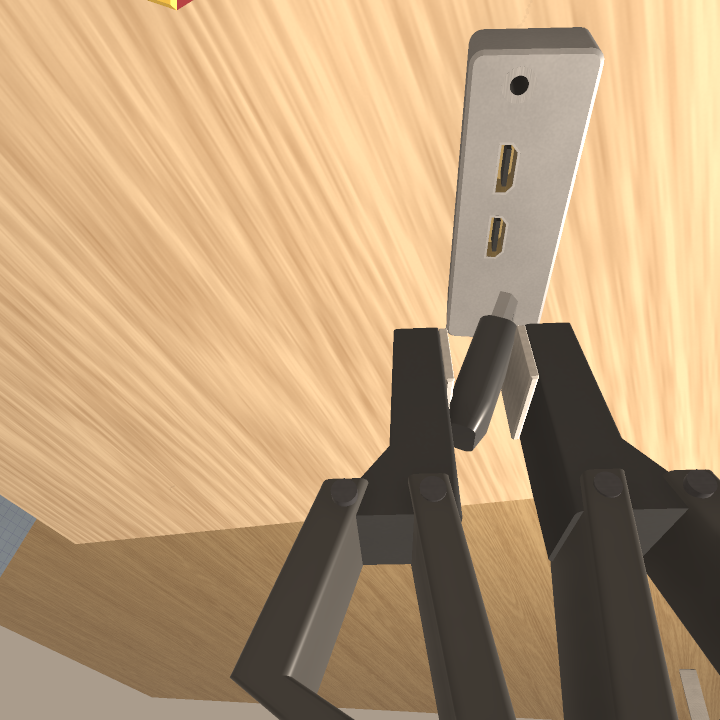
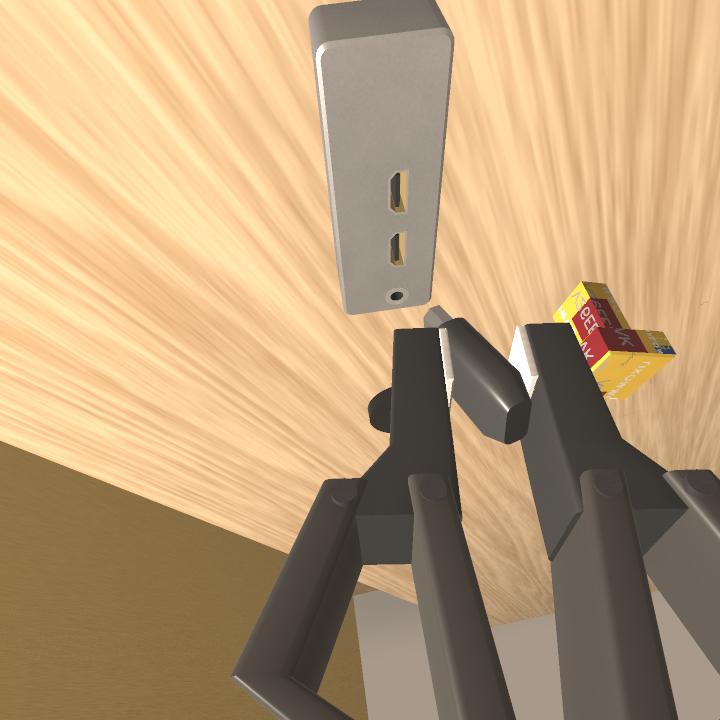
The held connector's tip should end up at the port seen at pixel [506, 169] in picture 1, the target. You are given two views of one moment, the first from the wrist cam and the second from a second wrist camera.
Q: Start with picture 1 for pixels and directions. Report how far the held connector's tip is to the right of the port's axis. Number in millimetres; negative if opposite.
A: -3.6

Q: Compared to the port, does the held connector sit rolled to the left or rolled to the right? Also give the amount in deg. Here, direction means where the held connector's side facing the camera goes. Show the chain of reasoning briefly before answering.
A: Across its leading end, its midline runs from (497, 308) to (515, 312)
Matched to the port, that would run from (497, 308) to (515, 312)
So it's rolled about 0°
Final answer: 0°

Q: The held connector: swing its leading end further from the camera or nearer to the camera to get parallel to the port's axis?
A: further

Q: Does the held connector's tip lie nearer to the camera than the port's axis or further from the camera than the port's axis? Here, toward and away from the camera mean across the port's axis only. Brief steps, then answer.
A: Picture 1: leading end at (506, 310), port at (506, 169)
Picture 2: leading end at (431, 329), port at (397, 250)
Let g be the gap along the axis, d the offset away from picture 1's camera, and s the offset to the right in picture 1
s ≈ -3.6 mm
In picture 1 it looks 32.9 mm out along the axis: 0.43 g + 0.9 d + 0.02 s = 32.9
In picture 2 it looks 21.7 mm out along the axis: 0.7 g - 0.72 d + 0.02 s = 21.7
Solving: g = 46.1 mm, d = 14.6 mm
Final answer: further

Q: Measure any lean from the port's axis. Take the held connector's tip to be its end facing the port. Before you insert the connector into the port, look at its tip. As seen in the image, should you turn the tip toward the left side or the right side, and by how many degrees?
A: The left side, 19 degrees

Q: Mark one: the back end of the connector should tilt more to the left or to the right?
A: right
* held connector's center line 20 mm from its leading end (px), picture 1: (483, 375)
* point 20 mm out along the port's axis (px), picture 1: (510, 203)
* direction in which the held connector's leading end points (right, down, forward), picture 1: [0.40, -0.80, 0.45]
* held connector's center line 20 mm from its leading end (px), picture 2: (473, 375)
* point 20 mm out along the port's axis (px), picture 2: (409, 294)
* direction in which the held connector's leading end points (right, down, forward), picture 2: [-0.39, -0.58, 0.71]
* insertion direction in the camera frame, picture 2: [-0.14, -0.81, 0.57]
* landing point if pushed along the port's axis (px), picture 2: (398, 213)
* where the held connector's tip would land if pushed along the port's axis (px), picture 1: (498, 216)
